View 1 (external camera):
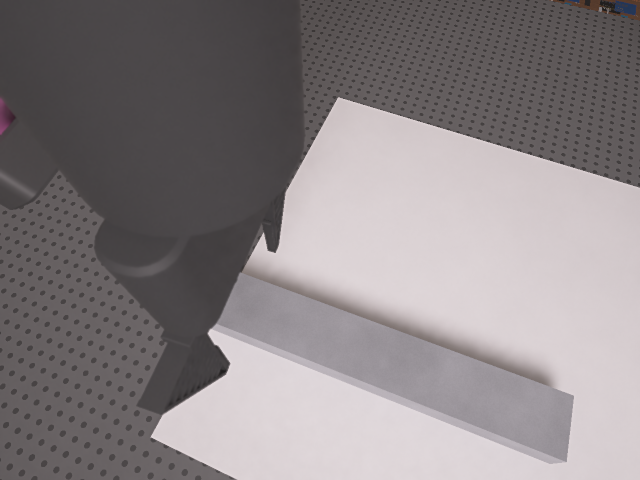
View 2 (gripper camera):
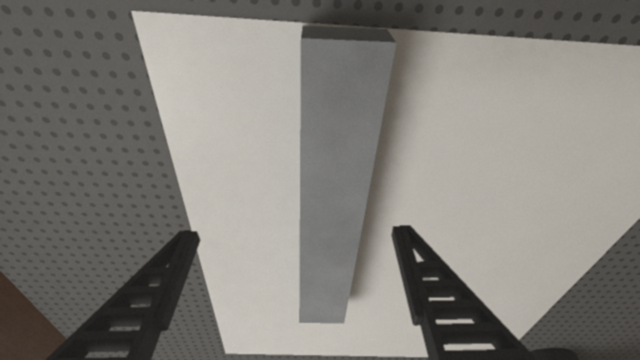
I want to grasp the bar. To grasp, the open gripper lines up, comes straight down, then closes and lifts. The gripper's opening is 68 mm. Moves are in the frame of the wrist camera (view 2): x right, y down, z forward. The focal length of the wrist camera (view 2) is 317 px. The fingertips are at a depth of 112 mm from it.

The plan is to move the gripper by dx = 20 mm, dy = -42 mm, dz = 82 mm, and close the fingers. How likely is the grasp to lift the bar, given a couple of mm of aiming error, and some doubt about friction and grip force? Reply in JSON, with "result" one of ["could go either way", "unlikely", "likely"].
{"result": "likely"}

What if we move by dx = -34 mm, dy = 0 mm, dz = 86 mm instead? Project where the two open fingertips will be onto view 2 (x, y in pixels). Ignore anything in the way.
[197, 211] and [306, 208]
